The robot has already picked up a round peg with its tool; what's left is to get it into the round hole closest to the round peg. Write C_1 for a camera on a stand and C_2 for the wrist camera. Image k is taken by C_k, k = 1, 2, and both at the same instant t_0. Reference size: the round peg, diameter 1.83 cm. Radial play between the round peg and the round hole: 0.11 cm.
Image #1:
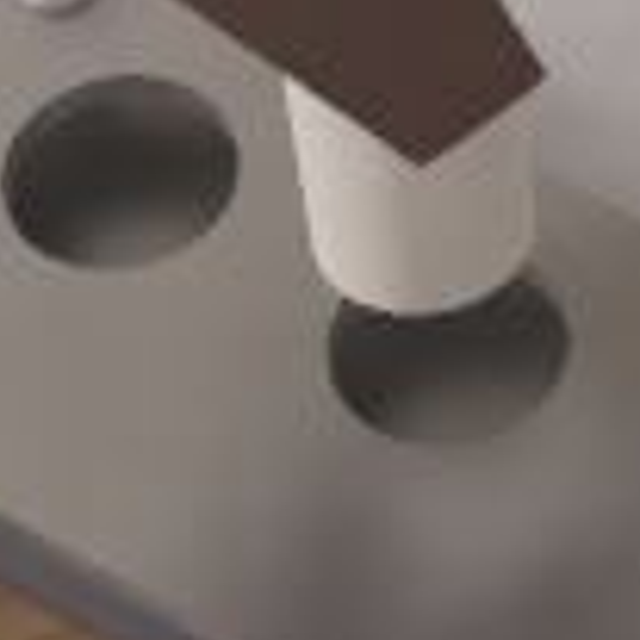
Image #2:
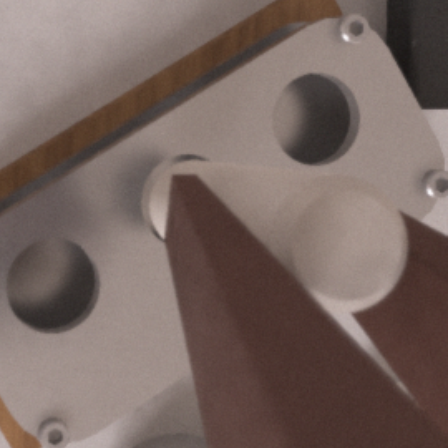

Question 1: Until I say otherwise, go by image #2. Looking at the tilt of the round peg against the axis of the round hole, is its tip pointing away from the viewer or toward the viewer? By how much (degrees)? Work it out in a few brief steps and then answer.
Tip at (191, 204)
50 mm back along its center line: (315, 237)
If it were straight, that would be at (351, 258)
The difference has a component of 39.3 px toward the viewer
At about 6.67 px/mm, that's 39.3 / 6.67 = 5.9 mm
Its rear end leans asin(5.9 / 50) = 7° that way, so its tip points away from the viewer
=> 7° away

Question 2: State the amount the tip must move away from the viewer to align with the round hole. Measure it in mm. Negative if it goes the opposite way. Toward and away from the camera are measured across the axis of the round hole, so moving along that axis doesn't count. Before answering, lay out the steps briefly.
Image #2: tip at (191, 204), round hole at (187, 201)
Image #1: tip at (426, 245), round hole at (448, 342)
Let g be the gap along the axis, d the offset away from image #2's camera, and s the offset downward in image #2
s ≈ 0.4 mm
In image #2 it looks 1.1 mm out along the axis: 0.44 g + 0.9 d = 1.1
In image #1 it looks 8.3 mm out along the axis: 0.55 g - 0.83 d + 0.06 s = 8.3
Solving: g = 9.7 mm, d = -3.5 mm
=> 3.5

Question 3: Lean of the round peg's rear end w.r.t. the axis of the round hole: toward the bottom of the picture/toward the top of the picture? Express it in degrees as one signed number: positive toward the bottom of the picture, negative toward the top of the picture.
-1
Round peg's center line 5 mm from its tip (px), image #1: (420, 205)
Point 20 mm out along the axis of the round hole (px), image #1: (421, 208)
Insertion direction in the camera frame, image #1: [0.00, 0.57, 0.82]
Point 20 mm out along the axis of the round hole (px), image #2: (233, 216)
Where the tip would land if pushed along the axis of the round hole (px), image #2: (171, 198)
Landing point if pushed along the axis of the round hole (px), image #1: (439, 308)
